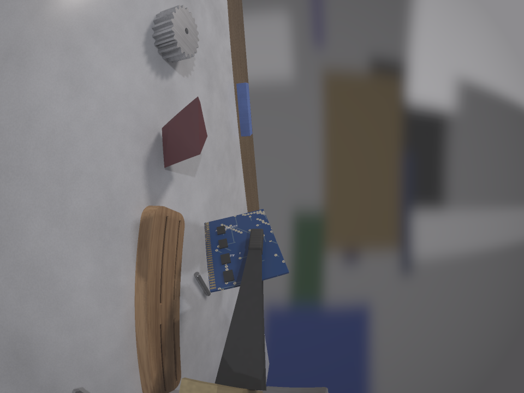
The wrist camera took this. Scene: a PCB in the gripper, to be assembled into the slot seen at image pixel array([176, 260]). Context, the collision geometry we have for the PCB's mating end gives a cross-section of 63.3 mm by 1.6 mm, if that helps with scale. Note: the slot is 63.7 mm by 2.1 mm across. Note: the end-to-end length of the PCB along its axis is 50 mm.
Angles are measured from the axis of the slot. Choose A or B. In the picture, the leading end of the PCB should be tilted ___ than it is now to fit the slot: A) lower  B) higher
B
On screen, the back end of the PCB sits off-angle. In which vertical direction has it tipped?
Up
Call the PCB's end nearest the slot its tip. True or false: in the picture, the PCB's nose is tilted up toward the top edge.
False
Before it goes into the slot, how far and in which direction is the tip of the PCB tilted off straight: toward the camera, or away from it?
11.9° toward the camera
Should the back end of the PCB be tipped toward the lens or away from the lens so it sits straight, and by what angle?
Toward the lens, 11.9°
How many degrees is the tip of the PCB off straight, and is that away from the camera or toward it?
11.9°, toward the camera
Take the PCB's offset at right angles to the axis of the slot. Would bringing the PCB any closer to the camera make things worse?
Yes
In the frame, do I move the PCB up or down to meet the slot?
down
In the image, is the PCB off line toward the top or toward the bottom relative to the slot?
Toward the top
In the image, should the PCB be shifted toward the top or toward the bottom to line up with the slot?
Toward the bottom
